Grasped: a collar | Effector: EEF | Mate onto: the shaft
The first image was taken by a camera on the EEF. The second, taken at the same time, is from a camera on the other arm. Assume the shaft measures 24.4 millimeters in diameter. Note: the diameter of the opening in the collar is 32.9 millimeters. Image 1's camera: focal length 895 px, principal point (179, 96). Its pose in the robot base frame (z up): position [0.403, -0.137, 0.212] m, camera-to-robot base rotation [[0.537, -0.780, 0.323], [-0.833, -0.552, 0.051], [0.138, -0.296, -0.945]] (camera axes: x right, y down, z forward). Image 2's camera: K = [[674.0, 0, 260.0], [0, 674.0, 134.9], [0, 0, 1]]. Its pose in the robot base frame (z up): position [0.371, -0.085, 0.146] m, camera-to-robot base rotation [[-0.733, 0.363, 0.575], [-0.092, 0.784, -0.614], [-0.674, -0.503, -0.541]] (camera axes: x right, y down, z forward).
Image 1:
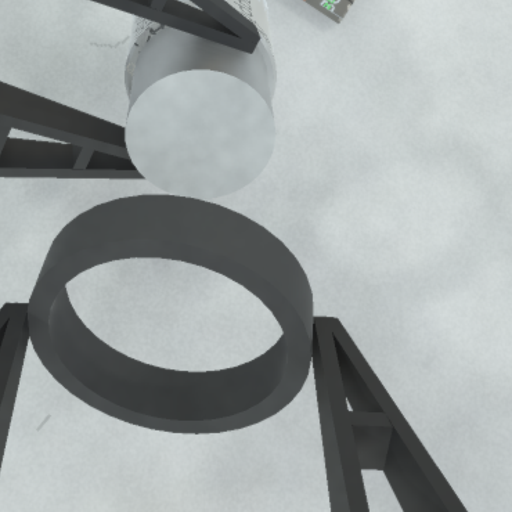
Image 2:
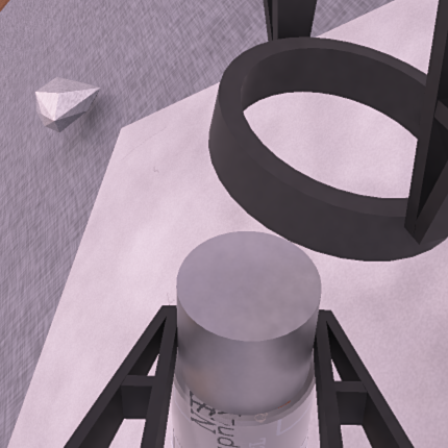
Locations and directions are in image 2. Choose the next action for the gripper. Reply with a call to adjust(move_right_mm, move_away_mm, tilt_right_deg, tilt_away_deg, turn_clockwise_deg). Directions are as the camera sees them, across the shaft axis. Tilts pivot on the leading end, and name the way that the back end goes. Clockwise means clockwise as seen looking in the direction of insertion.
adjust(-11.8, -3.1, -9, 3, 0)
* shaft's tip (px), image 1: (200, 136)
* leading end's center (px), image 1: (176, 296)
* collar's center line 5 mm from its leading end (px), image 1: (170, 323)
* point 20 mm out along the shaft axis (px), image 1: (199, 209)
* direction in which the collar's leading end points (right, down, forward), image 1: [0.16, -0.57, 0.81]
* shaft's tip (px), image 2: (249, 281)
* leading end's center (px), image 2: (337, 159)
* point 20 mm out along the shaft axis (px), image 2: (255, 190)
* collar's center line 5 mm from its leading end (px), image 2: (346, 134)
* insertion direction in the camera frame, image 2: [-0.05, 0.81, 0.58]
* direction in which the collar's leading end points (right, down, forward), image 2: [-0.21, 0.75, 0.63]
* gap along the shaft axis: 25.1 mm
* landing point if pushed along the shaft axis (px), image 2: (319, 275)
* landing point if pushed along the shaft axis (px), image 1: (180, 196)
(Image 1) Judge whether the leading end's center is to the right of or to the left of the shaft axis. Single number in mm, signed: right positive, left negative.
-3.1
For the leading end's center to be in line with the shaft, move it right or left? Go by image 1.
right
